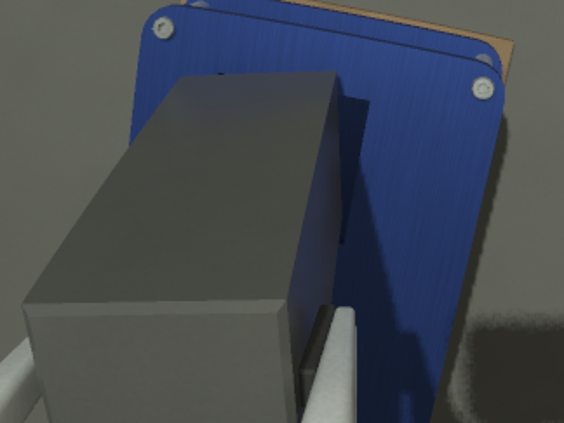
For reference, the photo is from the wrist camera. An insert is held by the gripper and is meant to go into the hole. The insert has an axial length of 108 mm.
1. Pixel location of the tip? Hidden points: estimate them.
(263, 145)
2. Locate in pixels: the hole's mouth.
(281, 159)
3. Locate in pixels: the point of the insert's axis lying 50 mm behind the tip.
(229, 237)
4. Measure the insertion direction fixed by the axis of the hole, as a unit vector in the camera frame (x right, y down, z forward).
[0.05, -0.42, 0.91]
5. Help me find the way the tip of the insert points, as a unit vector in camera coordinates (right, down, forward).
[-0.03, -0.50, 0.87]
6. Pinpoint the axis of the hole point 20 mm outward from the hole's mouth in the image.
(264, 185)
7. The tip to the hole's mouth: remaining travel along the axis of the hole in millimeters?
2.8 mm
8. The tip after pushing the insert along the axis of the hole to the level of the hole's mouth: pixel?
(265, 142)
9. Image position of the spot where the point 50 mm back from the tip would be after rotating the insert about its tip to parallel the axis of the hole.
(207, 215)
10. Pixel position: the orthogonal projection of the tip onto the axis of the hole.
(279, 163)
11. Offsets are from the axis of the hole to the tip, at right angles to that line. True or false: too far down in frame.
False
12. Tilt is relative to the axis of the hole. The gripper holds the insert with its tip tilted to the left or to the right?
The tip is tilted to the left.
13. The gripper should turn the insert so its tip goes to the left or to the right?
So the tip goes to the right.
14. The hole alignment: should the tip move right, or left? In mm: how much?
Right, 3.5 mm
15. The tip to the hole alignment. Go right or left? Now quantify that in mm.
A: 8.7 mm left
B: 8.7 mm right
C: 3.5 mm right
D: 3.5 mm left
C
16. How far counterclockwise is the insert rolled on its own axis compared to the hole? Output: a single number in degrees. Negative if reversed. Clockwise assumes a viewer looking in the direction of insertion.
11
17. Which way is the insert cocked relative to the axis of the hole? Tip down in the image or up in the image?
Up
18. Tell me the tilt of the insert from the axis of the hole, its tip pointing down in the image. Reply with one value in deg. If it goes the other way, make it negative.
-5
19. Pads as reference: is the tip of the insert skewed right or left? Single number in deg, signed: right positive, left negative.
-5
